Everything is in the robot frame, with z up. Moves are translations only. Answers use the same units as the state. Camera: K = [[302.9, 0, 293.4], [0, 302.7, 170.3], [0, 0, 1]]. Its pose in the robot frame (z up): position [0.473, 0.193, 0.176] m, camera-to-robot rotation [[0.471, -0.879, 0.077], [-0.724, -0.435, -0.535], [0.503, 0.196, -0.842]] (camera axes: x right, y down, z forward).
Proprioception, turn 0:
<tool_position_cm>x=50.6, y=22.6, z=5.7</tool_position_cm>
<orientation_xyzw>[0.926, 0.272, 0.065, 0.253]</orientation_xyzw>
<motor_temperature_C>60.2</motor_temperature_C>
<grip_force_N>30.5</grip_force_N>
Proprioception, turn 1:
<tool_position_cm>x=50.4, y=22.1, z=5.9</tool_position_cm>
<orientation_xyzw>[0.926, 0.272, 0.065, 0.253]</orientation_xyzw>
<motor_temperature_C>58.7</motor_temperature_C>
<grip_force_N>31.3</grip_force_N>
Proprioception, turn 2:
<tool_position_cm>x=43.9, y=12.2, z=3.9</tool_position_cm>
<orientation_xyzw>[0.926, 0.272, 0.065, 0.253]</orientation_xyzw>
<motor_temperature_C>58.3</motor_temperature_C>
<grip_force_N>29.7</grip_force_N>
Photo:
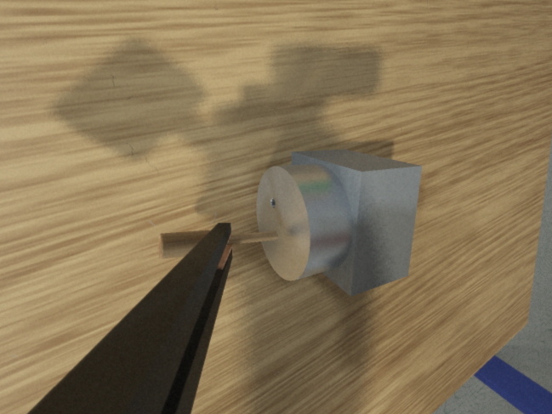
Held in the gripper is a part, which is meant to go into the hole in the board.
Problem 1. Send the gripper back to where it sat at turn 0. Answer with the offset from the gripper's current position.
x=6.7, y=10.4, z=1.8

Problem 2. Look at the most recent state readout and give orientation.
[0.926, 0.272, 0.065, 0.253]
